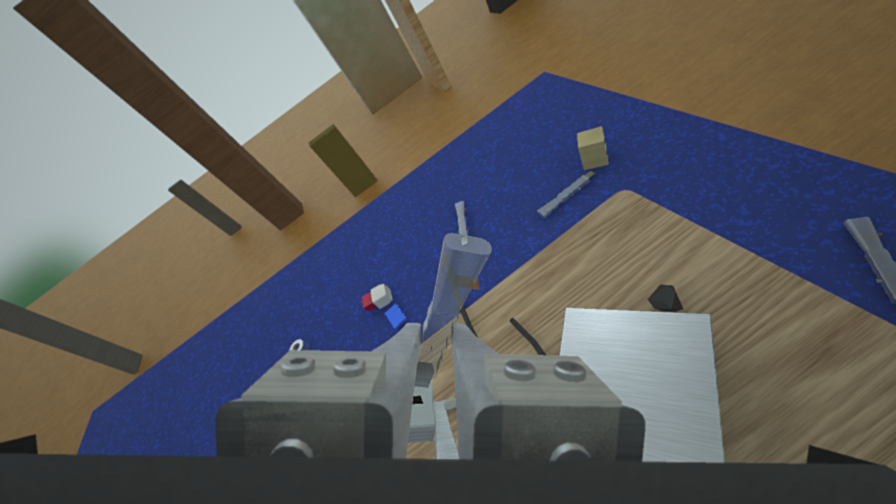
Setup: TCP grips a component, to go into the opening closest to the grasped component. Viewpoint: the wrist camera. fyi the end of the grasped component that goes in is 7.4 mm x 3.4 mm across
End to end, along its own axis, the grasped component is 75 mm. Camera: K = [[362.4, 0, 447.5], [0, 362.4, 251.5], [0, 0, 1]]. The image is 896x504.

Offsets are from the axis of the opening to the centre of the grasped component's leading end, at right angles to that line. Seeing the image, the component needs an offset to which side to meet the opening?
The left
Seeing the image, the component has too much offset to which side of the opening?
The right
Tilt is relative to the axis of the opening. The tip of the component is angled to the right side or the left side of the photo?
It is angled to the left side.
